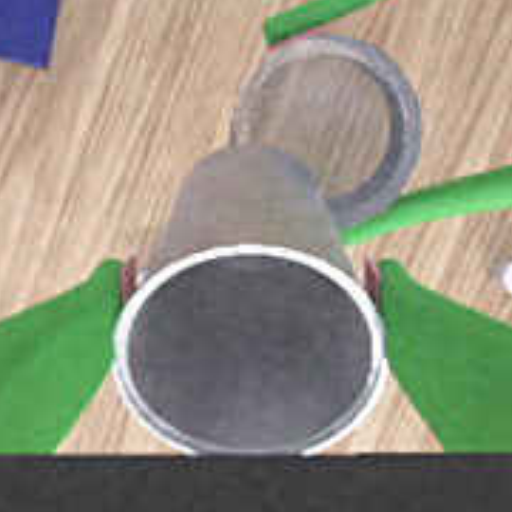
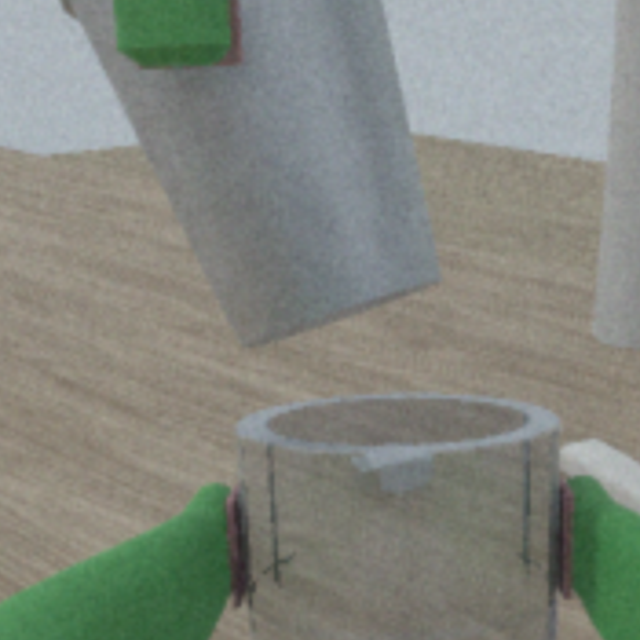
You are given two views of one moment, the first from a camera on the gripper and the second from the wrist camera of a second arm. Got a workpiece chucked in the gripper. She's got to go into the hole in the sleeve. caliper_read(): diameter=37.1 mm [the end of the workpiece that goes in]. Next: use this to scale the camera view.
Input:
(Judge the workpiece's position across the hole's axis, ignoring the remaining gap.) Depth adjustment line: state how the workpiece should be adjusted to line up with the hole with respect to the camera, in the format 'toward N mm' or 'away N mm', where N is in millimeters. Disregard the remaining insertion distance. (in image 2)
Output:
toward 25.4 mm
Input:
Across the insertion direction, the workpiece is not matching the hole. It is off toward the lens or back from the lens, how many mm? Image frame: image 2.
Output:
Back from the lens, 25.4 mm.
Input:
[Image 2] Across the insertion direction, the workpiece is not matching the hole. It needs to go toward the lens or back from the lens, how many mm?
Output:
Toward the lens, 25.4 mm.
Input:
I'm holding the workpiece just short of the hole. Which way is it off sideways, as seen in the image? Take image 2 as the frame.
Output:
Left.
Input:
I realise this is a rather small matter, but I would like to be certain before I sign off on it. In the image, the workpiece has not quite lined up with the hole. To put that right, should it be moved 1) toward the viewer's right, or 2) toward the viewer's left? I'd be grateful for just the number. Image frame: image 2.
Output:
1
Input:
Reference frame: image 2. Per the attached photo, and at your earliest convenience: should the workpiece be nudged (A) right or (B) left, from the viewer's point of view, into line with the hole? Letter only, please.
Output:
A
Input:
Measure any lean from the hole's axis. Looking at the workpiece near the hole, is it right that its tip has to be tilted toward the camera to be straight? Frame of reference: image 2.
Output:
No
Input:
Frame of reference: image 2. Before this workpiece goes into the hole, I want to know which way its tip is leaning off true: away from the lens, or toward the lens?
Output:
Toward the lens
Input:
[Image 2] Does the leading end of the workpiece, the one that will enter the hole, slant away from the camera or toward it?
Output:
toward
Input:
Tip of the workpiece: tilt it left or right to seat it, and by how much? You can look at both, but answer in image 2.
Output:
Left by 18°
